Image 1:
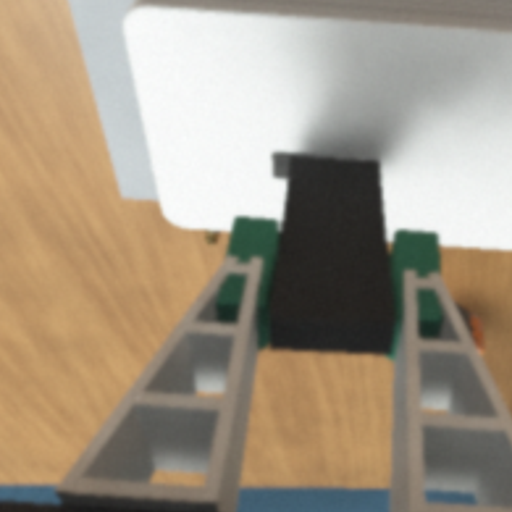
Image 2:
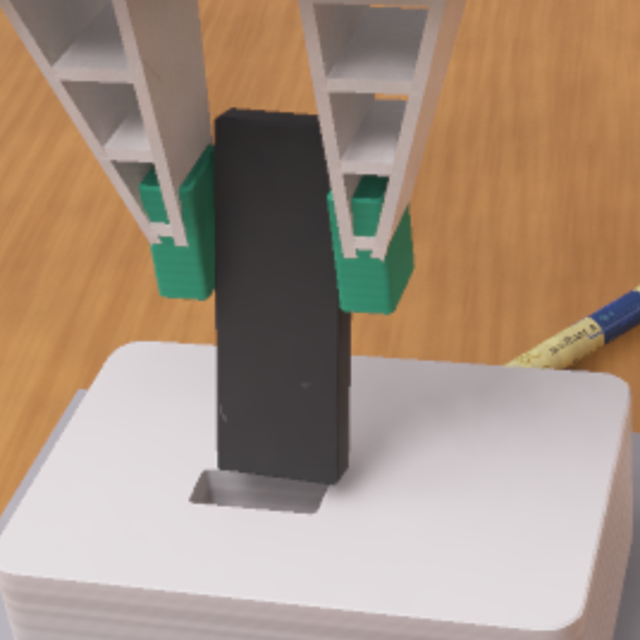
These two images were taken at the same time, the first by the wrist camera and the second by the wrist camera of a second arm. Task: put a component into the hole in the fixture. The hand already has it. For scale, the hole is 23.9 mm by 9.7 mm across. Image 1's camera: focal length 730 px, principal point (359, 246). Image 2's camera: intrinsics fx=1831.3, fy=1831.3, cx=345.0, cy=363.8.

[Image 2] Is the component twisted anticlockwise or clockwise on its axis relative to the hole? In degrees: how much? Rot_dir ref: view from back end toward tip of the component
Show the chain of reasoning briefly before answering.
Across its tip, its midline runs from (226, 462) to (340, 478)
Matched to the hole, that would run from (226, 463) to (340, 477)
So it's rolled about 1° clockwise
Answer: Clockwise, 1°
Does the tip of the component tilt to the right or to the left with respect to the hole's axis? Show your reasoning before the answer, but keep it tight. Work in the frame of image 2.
Tip at (283, 470)
50 mm back along its center line: (284, 194)
If it were straight, that would be at (245, 227)
The difference has a component of 44.6 px to the right
At about 6.14 px/mm, that's 44.6 / 6.14 = 7.3 mm
Its back end leans asin(7.3 / 50) = 8° that way, so its tip points to the left
Answer: Left
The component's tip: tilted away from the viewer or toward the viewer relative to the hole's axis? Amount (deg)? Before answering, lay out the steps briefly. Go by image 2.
If it were straight, the component would be seen about 52° from end-on
It's seen about 66° from end-on
Its back end leans 66 - 52 = 14° away from the viewer, so its tip points toward the viewer
Answer: Toward, 14°
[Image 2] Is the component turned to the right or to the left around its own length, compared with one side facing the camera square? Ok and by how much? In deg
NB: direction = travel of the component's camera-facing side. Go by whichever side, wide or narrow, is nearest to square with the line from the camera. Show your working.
Across its tip, its midline runs from (226, 462) to (340, 478)
Square to the camera, that would run from (222, 470) to (343, 470)
So it's rolled about 18° to the left
Answer: Left, 18°
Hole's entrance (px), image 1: (318, 168)
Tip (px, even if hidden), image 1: (334, 171)
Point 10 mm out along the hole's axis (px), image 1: (315, 196)
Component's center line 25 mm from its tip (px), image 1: (333, 224)
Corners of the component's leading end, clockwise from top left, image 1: (292, 155), (378, 161), (375, 186), (291, 180)
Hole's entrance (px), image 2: (259, 491)
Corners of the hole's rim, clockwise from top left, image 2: (203, 468), (331, 479), (316, 515), (186, 502)
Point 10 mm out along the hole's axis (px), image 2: (251, 446)
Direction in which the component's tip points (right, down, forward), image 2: [-0.02, 0.93, 0.36]
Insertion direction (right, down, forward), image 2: [0.10, 0.81, 0.58]
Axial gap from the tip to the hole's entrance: 3.2 mm
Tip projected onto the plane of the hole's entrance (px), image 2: (285, 484)
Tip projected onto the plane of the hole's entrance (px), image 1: (335, 162)
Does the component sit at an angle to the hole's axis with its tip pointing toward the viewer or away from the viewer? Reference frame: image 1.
Away
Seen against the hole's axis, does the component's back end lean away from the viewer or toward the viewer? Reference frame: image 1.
Toward
